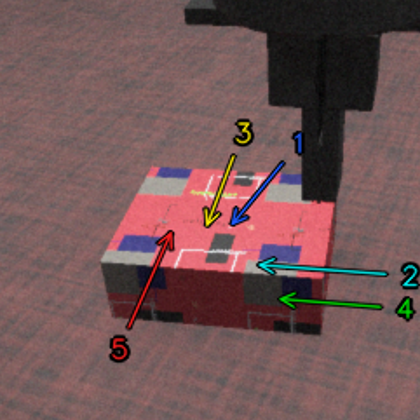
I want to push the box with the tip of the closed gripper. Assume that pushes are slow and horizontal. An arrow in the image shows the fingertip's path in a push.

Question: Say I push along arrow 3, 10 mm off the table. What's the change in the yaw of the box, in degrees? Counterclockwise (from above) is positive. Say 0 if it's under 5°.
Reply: 9

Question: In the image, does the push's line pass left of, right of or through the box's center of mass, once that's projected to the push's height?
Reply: Left of it

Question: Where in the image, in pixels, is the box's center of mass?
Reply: (229, 244)

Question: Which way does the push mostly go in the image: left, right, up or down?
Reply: down

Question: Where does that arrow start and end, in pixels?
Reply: From (233, 155) to (207, 224)
